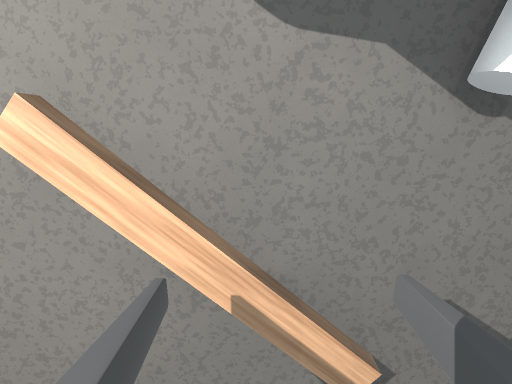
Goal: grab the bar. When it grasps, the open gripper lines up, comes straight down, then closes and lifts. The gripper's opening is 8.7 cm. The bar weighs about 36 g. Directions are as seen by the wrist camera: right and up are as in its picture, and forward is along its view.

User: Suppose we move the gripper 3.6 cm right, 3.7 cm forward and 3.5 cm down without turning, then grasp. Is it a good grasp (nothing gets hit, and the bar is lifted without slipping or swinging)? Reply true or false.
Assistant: false
